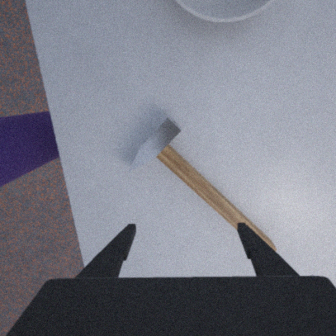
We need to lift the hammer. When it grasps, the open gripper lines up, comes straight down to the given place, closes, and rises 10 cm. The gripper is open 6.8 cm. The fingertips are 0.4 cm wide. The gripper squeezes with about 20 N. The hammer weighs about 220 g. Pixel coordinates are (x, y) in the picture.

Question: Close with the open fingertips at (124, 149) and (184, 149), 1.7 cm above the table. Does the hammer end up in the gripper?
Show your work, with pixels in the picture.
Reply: Way in: clear.
The fingers overlap it by 0.3 cm from their tips.
Width at the pads: 3.0 cm
Once gripped, the pads press on it about 10° from head-on.
Weight: about 220 g
Center of mass: (166, 151), 1.7 cm horizontally from the middle of where it's gripped
The pads can hold that.
Answer: Yes.
